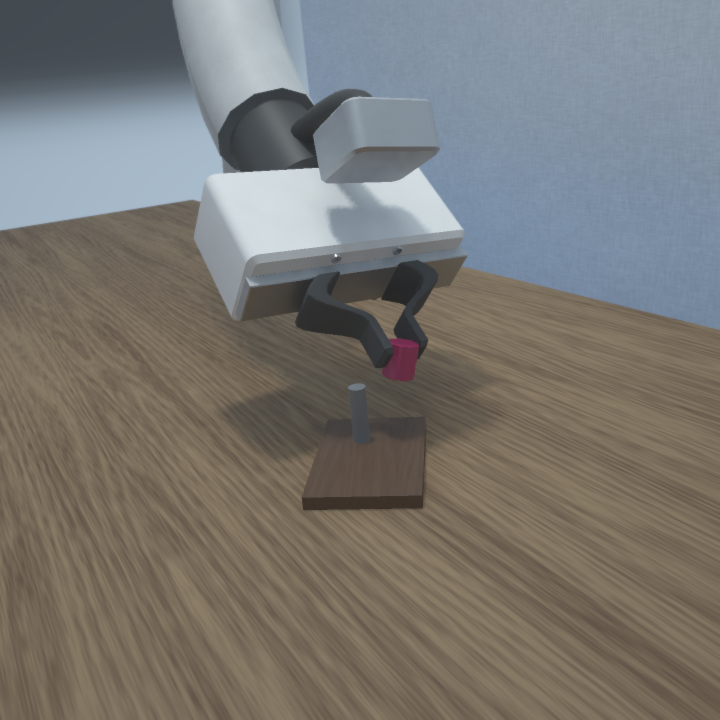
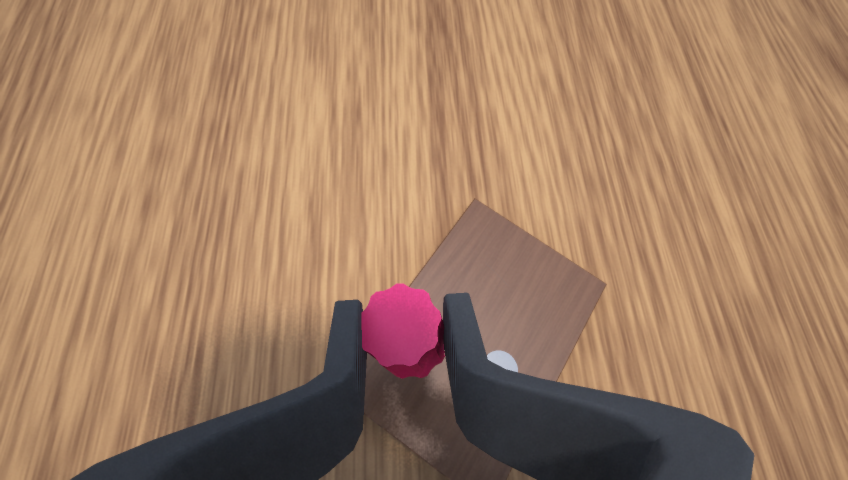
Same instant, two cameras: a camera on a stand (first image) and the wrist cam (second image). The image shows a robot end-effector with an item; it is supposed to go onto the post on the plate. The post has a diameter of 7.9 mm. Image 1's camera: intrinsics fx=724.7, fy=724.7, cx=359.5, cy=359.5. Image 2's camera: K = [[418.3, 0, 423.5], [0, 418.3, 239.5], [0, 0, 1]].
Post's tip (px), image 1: [356, 386]
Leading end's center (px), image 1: [397, 376]
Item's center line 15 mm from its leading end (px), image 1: [402, 344]
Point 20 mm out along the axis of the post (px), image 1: [352, 345]
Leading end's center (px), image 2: [412, 342]
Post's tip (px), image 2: [500, 369]
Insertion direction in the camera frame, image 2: [-0.11, 0.39, 0.91]
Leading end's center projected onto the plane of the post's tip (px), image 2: [411, 343]
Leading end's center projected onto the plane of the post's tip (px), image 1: [398, 379]
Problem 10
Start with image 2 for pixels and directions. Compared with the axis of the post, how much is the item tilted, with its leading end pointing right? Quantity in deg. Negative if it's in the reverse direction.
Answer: 13
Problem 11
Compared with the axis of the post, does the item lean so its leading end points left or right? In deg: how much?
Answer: Right, 13°
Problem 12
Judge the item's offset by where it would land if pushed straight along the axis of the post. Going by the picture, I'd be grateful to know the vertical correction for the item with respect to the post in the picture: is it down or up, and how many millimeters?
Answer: Down, 5.0 mm
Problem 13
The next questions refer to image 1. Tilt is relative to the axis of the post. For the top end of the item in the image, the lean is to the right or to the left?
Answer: right
